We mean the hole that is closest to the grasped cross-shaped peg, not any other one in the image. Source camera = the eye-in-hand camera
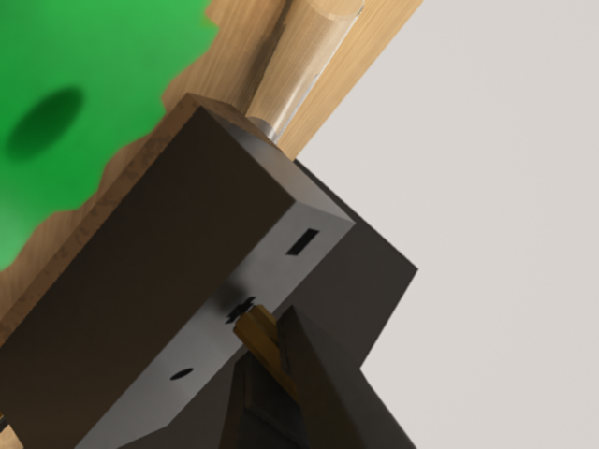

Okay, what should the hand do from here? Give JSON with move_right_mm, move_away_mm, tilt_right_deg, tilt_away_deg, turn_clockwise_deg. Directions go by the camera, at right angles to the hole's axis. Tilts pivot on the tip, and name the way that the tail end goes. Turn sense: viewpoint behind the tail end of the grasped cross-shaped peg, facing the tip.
{"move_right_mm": 0.0, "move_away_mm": 0.0, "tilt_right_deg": -1, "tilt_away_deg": -1, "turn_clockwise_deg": -2}
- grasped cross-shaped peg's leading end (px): (245, 316)
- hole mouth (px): (240, 310)
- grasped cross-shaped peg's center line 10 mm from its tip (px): (271, 343)
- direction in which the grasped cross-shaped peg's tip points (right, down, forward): [-0.69, -0.67, 0.28]
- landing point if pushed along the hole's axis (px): (240, 310)
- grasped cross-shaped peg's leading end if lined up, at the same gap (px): (245, 316)
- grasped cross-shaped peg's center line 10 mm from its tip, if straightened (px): (270, 344)
